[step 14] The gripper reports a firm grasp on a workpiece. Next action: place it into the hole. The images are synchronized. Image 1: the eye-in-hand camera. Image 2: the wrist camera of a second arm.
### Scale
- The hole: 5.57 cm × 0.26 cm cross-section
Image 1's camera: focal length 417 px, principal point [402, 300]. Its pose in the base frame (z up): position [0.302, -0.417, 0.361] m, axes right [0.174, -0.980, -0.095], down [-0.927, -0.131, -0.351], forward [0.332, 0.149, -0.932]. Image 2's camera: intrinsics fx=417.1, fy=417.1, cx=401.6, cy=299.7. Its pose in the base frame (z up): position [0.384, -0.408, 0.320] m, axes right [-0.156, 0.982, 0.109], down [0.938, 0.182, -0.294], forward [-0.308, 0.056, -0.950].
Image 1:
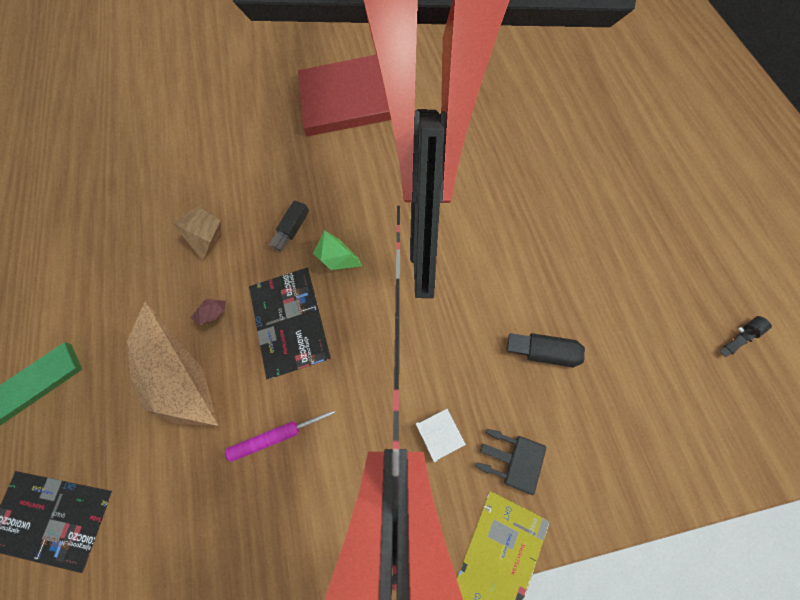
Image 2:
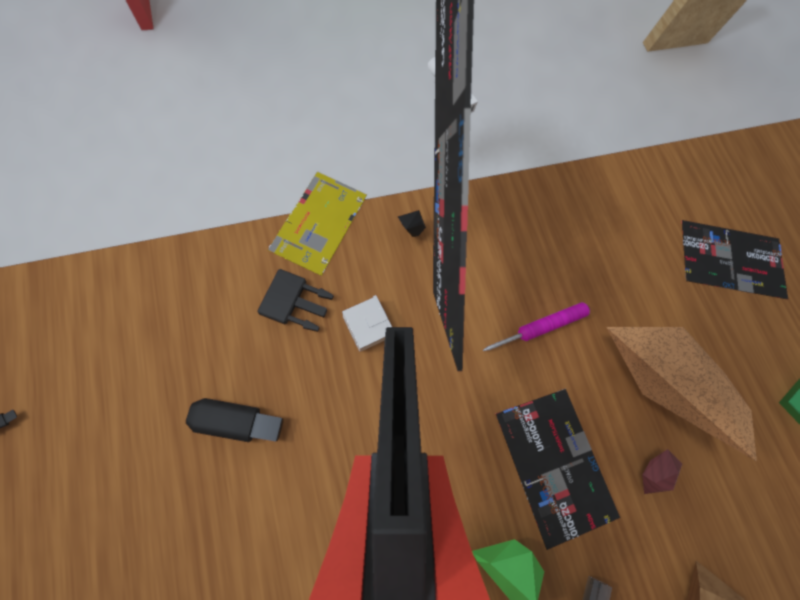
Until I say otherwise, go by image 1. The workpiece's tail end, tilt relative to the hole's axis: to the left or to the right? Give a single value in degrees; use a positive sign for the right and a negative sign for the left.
0
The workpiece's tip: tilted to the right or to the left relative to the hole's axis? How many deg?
0°
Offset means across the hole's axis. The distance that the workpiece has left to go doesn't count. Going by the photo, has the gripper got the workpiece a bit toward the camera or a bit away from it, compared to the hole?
A bit away from the camera, 17.0 mm.
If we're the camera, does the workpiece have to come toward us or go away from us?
toward us
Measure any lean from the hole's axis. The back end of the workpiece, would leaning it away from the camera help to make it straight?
No
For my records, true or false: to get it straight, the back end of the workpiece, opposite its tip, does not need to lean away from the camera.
True
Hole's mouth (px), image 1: [428, 222]
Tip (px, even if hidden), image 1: [397, 277]
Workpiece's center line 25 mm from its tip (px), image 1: [397, 323]
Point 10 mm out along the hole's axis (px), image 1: [429, 232]
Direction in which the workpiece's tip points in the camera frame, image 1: [0.00, -0.60, 0.80]
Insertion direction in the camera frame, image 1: [0.01, -0.49, 0.87]
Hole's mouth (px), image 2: [399, 394]
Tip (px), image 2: [443, 321]
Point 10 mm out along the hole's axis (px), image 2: [399, 350]
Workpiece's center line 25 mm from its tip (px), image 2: [445, 210]
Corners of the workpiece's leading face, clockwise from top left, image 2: [433, 293], [436, 293], [461, 368], [456, 368]
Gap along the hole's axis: 0.74 cm
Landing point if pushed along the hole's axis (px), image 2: [442, 349]
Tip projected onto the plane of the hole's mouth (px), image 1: [398, 268]
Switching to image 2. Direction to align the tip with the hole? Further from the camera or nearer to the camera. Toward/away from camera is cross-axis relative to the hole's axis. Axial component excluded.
Nearer
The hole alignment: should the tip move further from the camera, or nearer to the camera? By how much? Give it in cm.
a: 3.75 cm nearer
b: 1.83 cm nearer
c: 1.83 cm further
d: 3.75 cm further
b
